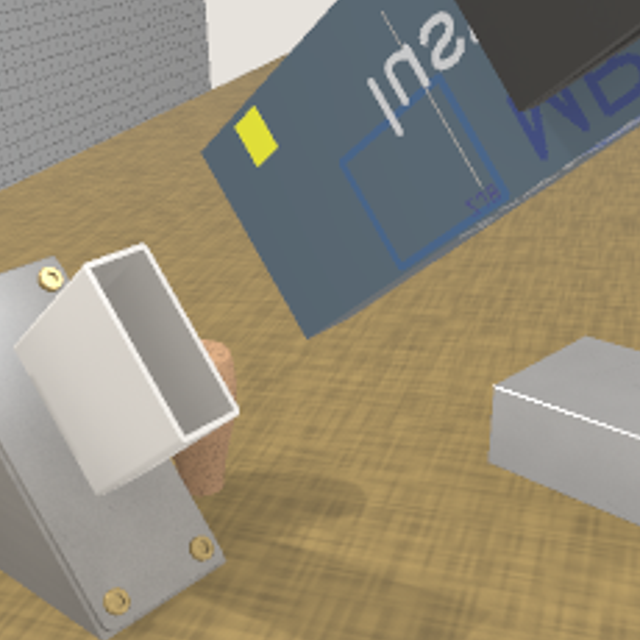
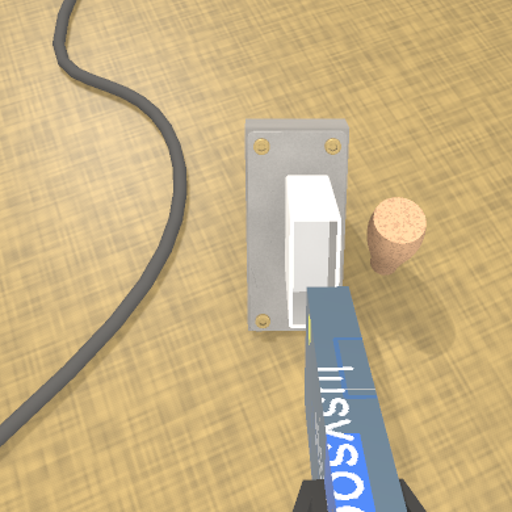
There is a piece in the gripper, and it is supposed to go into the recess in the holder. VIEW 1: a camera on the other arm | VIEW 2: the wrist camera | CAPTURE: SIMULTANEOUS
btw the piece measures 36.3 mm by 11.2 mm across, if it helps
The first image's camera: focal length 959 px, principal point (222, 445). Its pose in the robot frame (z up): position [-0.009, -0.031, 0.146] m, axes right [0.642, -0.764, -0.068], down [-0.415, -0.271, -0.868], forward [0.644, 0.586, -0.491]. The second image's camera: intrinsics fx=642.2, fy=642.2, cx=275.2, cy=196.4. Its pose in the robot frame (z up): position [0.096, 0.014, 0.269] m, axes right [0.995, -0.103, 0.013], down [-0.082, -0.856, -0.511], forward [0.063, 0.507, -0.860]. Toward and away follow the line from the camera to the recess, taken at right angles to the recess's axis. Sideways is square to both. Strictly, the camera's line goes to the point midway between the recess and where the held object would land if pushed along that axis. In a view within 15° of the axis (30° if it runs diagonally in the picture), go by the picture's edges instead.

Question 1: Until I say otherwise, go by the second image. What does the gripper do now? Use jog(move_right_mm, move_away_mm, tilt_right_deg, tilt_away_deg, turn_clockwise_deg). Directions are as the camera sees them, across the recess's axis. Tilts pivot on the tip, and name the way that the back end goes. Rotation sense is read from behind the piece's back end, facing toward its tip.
jog(0.0, 1.1, 0, 0, 0)
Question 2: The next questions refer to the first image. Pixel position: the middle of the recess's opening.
(163, 340)
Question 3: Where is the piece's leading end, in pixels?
(275, 237)
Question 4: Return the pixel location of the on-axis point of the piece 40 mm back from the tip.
(435, 99)
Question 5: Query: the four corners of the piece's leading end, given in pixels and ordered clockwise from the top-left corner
(199, 152), (246, 139), (348, 319), (305, 340)
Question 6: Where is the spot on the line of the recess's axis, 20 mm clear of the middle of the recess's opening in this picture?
(211, 300)
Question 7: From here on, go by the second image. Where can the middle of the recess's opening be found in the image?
(314, 274)
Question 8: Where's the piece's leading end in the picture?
(325, 344)
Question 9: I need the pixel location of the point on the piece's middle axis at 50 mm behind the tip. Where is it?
(348, 483)
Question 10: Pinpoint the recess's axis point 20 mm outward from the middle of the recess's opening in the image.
(319, 304)
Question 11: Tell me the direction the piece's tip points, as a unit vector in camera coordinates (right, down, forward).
[-0.02, -0.35, 0.93]
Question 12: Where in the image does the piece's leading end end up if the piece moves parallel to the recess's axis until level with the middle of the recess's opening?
(314, 271)
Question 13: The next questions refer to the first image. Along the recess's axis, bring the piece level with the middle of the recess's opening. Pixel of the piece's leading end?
(160, 336)
